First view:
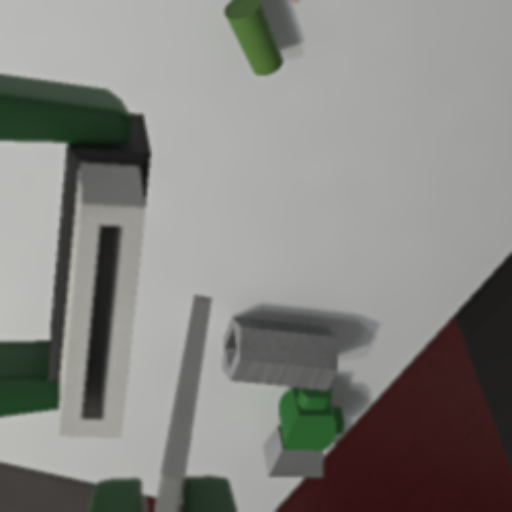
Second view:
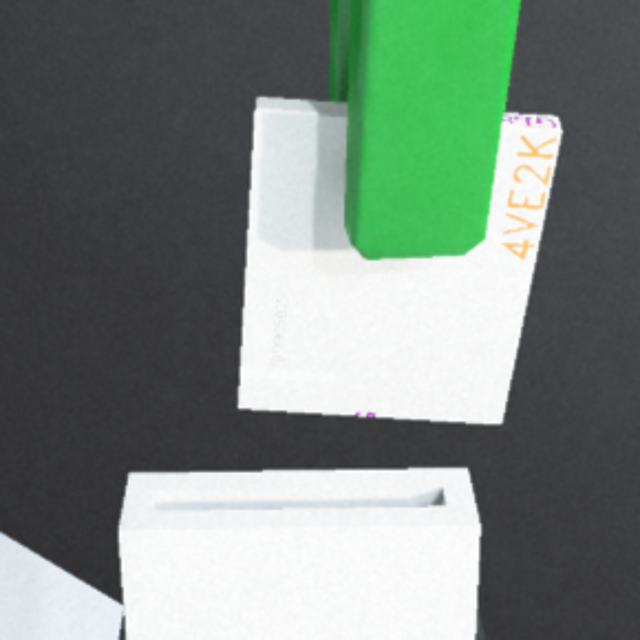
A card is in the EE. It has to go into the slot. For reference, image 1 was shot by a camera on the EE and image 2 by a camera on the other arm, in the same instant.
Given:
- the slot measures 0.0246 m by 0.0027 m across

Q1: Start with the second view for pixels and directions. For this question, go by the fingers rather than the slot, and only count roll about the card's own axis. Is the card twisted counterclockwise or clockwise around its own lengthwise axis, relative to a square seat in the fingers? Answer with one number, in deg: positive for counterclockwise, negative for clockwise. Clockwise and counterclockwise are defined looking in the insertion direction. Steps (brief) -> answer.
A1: Across its leading end, its midline runs from (239, 401) to (499, 417)
Square in the fingers, that would run from (239, 413) to (496, 405)
So it's rolled about 7° clockwise
So: -7
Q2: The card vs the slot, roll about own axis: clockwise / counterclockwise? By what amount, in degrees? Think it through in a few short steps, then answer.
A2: Across its leading end, its midline runs from (239, 401) to (499, 417)
Matched to the slot, that would run from (239, 403) to (499, 415)
So it's rolled about 1° clockwise
So: Clockwise, 1 degree
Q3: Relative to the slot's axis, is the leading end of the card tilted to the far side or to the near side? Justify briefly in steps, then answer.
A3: If it were straight, the card would be seen about 56° from end-on
It's seen about 46° from end-on
Its tail end leans 56 - 46 = 10° to the near side, so its leading end points to the far side
So: Far side
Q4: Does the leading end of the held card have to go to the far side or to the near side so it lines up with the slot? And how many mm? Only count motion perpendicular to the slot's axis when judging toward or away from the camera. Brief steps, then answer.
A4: The second view: leading end at (369, 409), slot at (298, 498)
The first view: leading end at (190, 385), slot at (101, 324)
Let g be the gap along the axis, d the offset away from the second view's camera, and s the offset to the right in the second view
s ≈ 6.2 mm
In the second view it looks 7.7 mm out along the axis: 0.79 g + 0.61 d - 0.02 s = 7.7
In the first view it looks 10.0 mm across the axis (right is positive): 0.99 d - 0.17 s = 10.0
Solving: g = 1.3 mm, d = 11.2 mm
So: Near side, 11.2 mm
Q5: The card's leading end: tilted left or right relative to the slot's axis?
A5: Left
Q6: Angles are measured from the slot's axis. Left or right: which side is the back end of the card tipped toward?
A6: Right
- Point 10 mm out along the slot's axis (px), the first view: (103, 368)
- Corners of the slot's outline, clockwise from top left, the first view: (99, 224), (123, 226), (103, 420), (80, 419)
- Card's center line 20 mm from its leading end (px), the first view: (170, 499)
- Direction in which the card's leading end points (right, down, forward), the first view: [0.08, -0.27, 0.96]
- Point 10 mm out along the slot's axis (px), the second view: (297, 396)
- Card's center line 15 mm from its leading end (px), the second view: (386, 281)
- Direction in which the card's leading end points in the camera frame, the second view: [-0.06, 0.86, 0.51]
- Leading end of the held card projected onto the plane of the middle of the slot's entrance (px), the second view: (369, 421)
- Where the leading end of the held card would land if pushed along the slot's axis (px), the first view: (189, 379)
